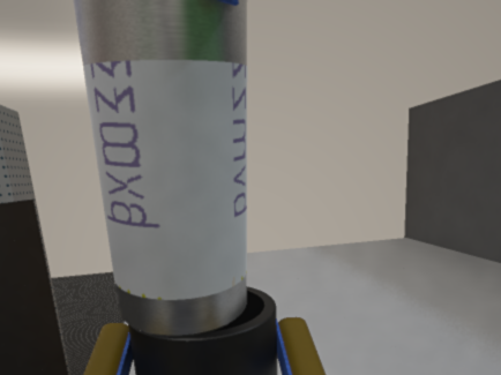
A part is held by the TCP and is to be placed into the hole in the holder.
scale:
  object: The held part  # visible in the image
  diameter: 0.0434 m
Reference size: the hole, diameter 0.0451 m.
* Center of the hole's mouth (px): (202, 306)
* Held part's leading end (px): (184, 306)
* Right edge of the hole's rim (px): (263, 300)
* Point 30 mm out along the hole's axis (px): (195, 224)
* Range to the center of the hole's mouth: 14.3 cm
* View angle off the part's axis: 62.1°
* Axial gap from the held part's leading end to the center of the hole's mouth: 2.6 mm
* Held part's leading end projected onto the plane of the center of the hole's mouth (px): (184, 313)
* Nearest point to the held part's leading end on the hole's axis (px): (201, 299)
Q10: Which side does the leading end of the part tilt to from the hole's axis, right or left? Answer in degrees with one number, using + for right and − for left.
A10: -1.4
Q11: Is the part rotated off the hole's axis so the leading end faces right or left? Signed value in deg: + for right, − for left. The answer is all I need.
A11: -1.4
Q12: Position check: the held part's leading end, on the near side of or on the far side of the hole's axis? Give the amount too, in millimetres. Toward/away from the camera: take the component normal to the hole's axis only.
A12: Near side, 4.9 mm
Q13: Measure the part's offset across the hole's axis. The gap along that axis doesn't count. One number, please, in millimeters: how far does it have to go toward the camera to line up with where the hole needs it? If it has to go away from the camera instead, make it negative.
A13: -4.9 mm
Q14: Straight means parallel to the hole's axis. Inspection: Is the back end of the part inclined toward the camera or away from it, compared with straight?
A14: The back end is inclined 6.9° toward the camera.
